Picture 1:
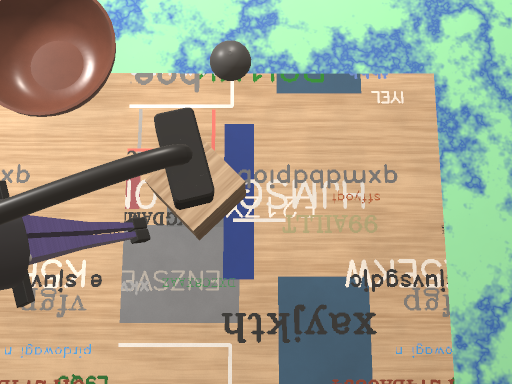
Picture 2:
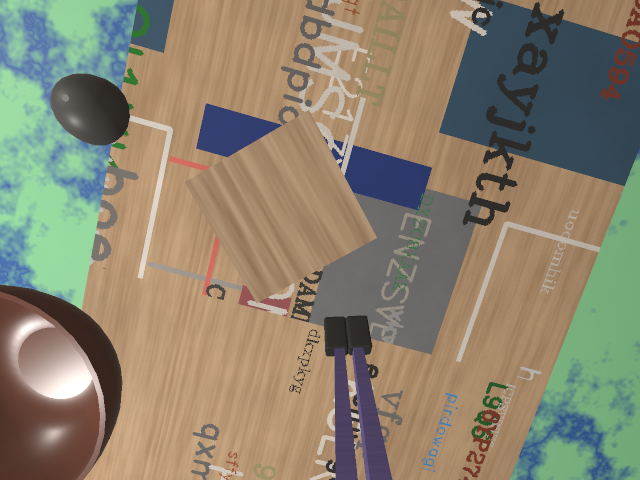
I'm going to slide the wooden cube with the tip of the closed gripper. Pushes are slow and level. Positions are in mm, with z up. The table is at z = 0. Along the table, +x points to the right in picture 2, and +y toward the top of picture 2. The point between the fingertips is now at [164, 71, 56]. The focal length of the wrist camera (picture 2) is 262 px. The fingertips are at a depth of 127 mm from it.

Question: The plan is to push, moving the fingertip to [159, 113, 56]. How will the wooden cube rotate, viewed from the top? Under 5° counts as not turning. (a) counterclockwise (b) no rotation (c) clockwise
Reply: a

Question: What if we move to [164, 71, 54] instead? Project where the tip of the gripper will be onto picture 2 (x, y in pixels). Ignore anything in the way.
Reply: [344, 318]

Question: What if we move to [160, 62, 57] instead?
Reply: [336, 339]
